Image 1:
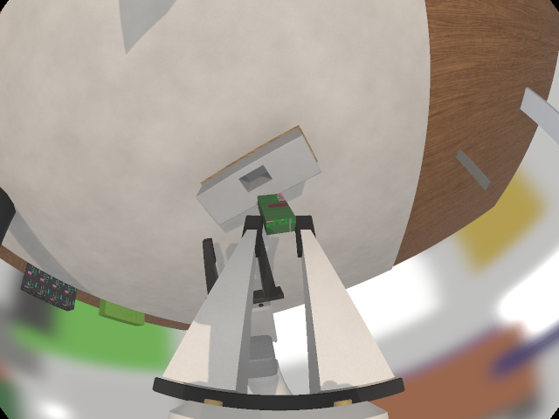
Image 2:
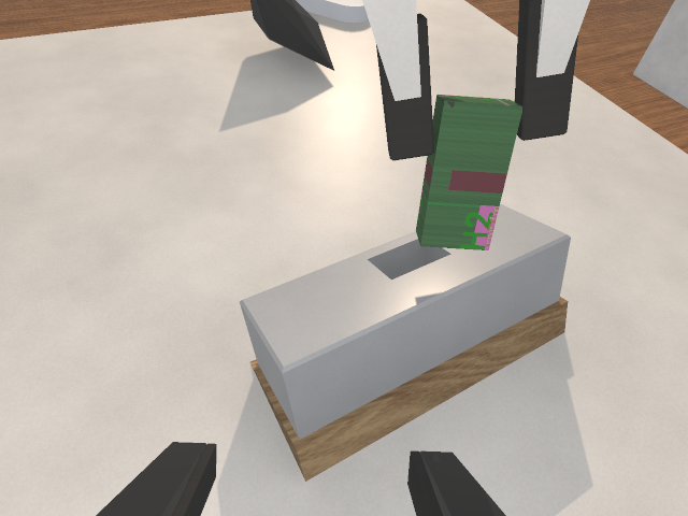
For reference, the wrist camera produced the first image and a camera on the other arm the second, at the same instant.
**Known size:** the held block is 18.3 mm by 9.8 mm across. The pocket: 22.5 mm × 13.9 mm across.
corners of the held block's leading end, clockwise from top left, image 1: (257, 195), (281, 193), (281, 204), (258, 207)
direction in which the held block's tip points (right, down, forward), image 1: [-0.23, -0.46, 0.86]
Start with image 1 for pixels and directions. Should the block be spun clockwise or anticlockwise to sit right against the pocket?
anticlockwise
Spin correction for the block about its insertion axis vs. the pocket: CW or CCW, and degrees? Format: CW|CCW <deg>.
CCW 29
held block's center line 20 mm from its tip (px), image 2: (464, 170)
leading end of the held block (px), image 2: (450, 240)
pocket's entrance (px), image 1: (255, 179)
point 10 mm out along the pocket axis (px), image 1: (254, 184)
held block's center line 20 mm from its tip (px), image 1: (275, 213)
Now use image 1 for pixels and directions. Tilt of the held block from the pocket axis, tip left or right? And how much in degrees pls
10° left
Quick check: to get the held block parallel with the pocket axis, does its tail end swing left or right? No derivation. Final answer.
left
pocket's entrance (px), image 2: (408, 256)
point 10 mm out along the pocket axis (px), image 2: (407, 229)
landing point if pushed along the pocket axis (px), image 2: (450, 276)
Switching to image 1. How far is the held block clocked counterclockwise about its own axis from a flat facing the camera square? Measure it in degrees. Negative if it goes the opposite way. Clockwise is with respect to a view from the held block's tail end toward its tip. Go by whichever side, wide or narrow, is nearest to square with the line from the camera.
-20
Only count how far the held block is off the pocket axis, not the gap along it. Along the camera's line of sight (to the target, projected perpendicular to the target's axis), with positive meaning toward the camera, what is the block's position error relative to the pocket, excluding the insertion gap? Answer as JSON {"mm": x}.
{"mm": -12}
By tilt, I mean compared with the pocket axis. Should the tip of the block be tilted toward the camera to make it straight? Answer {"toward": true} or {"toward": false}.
{"toward": true}
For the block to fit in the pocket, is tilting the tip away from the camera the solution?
No
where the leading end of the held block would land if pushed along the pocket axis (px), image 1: (269, 192)
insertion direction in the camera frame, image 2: [0.11, 0.83, 0.54]
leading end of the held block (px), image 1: (269, 200)
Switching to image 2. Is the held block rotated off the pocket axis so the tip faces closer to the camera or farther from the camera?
closer
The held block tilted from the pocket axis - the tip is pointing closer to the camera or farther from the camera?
closer
